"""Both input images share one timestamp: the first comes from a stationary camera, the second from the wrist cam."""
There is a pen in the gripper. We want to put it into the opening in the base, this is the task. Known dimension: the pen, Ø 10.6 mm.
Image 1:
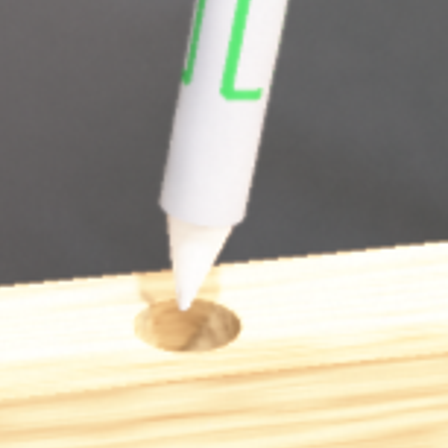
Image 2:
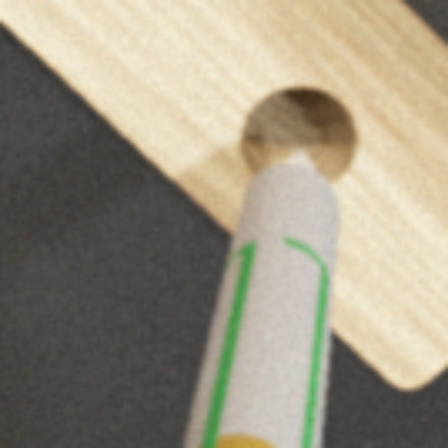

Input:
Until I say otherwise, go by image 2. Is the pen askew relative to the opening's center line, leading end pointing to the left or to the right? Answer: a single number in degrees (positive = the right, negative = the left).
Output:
8
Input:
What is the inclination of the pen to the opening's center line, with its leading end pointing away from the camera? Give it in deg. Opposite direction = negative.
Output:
6
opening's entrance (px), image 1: (186, 323)
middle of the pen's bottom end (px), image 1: (182, 308)
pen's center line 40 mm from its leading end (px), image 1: (240, 6)
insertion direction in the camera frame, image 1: [0.03, 0.84, 0.55]
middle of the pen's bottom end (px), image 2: (300, 155)
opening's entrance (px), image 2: (299, 142)
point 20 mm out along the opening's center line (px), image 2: (315, 238)
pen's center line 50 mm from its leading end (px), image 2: (258, 410)
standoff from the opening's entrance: 1.9 mm
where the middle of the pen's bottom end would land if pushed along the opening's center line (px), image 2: (298, 147)
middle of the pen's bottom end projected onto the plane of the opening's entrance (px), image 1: (182, 321)
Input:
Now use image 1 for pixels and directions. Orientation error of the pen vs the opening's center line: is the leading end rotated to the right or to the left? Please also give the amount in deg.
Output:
left, 9°
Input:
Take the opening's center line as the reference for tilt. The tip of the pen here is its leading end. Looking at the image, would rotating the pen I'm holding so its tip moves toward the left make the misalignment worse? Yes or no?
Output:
Yes
